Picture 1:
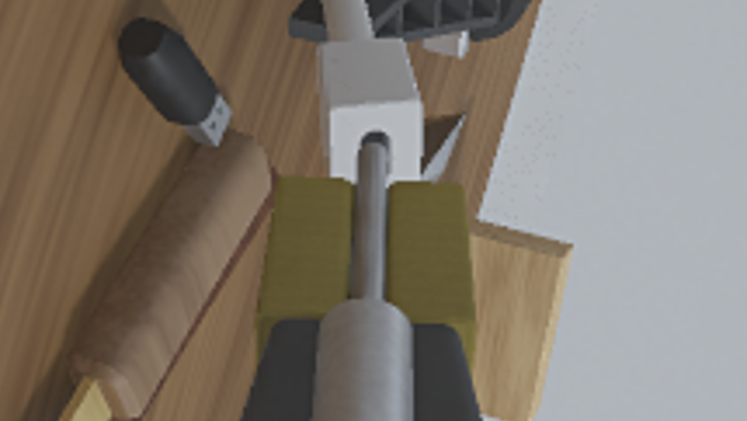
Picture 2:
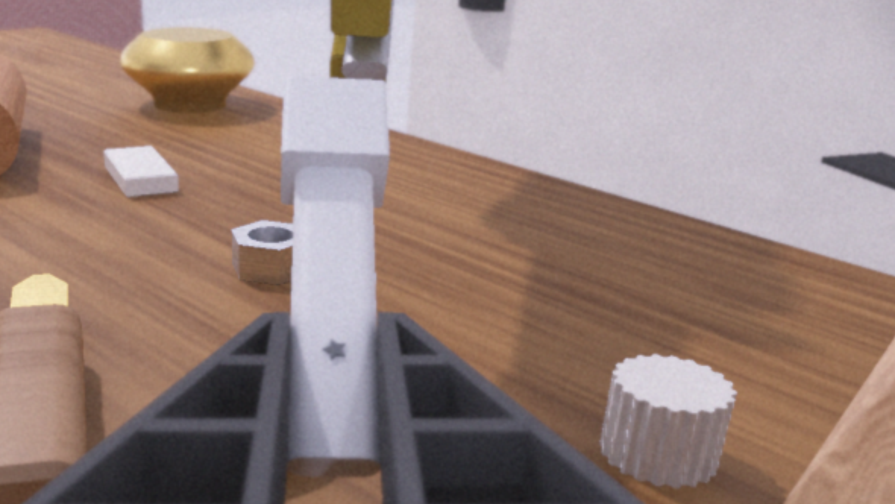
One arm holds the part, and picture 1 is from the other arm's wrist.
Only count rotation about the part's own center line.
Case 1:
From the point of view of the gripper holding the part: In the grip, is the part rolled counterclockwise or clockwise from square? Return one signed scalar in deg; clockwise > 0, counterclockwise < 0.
3

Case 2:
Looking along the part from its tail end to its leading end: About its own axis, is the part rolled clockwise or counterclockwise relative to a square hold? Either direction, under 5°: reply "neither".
neither
